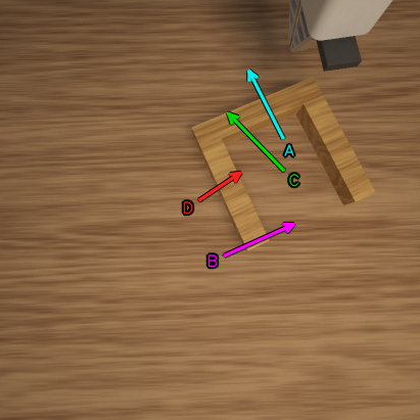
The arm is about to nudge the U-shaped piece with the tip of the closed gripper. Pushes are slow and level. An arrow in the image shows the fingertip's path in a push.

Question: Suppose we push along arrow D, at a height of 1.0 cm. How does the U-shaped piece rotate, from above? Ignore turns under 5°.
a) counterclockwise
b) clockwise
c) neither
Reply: c
